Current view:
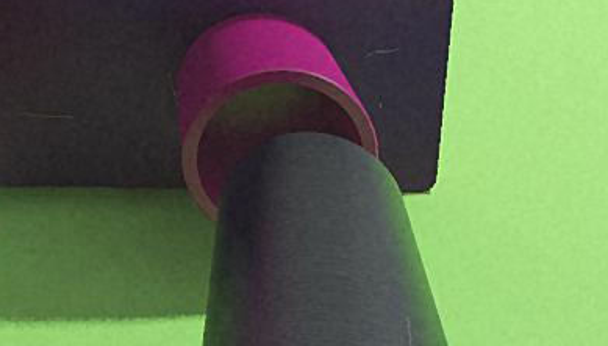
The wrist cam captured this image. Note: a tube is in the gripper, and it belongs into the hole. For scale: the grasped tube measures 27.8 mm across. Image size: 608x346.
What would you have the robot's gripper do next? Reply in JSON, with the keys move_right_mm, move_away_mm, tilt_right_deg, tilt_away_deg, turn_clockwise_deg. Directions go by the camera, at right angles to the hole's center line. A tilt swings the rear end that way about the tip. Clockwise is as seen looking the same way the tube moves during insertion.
{"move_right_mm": -1.8, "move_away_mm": 4.0, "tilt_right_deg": 7, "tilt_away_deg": 3, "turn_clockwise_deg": 0}
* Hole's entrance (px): (279, 159)
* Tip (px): (309, 216)
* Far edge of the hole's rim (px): (303, 229)
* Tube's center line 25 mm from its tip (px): (319, 322)
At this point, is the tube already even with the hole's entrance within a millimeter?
No
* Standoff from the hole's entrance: 27 mm
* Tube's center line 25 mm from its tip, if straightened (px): (347, 325)
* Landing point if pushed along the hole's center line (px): (282, 138)
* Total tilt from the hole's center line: 8 deg
